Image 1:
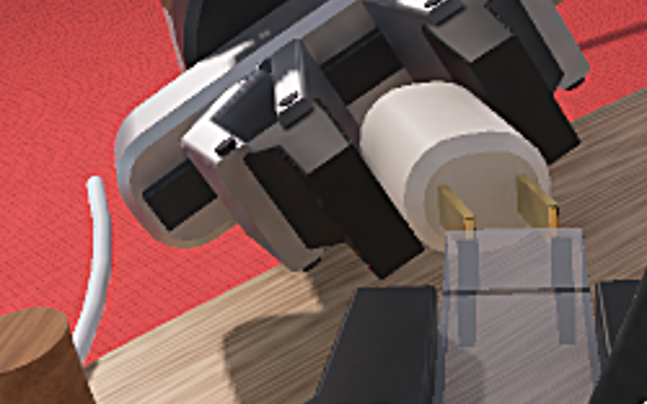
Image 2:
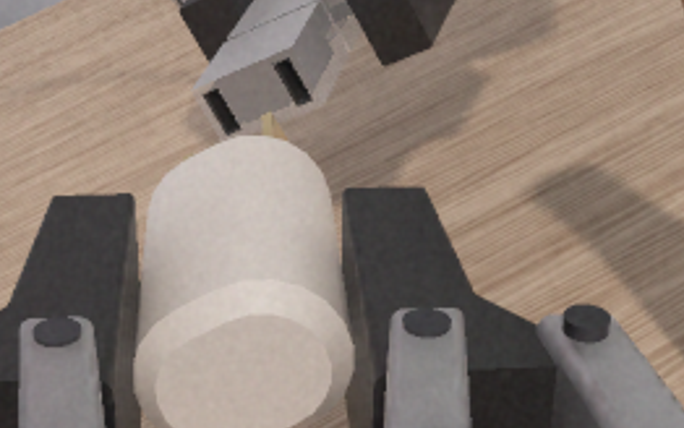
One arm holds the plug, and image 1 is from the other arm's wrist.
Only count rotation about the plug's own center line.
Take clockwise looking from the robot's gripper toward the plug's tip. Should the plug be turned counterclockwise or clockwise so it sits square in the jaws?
clockwise
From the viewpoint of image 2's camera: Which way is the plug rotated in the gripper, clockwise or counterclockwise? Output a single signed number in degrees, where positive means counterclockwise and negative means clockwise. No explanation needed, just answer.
28
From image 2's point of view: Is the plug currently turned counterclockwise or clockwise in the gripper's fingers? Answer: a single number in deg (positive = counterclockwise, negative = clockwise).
28
